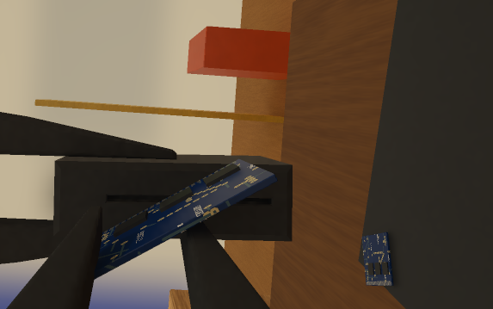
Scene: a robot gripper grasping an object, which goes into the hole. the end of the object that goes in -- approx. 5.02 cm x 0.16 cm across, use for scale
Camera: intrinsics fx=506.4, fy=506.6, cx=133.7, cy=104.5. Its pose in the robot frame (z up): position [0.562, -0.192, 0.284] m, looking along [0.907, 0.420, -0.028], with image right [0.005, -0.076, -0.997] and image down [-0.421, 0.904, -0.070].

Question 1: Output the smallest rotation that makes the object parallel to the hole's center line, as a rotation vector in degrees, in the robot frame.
[1, -2, 0]

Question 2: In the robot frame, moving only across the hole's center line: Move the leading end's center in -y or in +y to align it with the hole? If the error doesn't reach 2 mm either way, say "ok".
ok

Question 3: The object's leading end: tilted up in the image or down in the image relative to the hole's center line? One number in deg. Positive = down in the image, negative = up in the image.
0

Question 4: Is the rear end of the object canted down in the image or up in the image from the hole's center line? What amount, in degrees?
0 degrees

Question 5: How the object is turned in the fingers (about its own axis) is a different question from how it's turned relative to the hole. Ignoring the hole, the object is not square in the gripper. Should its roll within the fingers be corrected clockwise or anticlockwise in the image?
Clockwise

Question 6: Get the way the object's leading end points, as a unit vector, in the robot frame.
[0.89, 0.45, -0.08]

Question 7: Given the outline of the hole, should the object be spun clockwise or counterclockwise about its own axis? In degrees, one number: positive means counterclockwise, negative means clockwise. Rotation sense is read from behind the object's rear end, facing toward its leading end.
-30

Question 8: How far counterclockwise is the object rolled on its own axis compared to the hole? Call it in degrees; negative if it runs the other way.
30

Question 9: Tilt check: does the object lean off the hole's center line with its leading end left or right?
right
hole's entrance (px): x=189, y=200
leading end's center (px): x=167, y=200
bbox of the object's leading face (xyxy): [96, 159, 239, 240]
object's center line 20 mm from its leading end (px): x=168, y=211
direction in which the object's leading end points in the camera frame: [0.05, 0.04, 1.00]
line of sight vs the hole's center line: 10 degrees

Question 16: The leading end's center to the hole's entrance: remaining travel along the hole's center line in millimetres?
Hard to tell when looking along the axis: probably 0 to 13 mm. A side view would help.
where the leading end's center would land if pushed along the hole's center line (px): x=167, y=199
